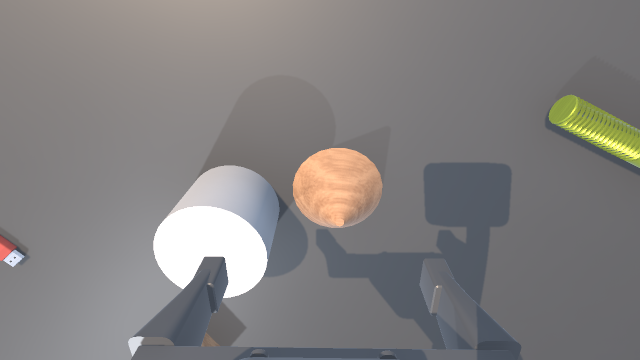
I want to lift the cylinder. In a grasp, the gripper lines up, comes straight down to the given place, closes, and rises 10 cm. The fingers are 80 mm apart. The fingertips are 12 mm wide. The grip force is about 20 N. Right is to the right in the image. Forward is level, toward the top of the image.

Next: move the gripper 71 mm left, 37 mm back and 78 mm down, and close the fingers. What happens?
It's held firmly, and lifts cleanly.

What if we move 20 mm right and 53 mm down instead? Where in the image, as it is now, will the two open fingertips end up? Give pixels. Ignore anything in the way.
(288, 207) and (433, 208)

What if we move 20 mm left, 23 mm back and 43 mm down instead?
(216, 251) and (359, 252)

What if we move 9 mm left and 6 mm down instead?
(210, 260) and (396, 261)
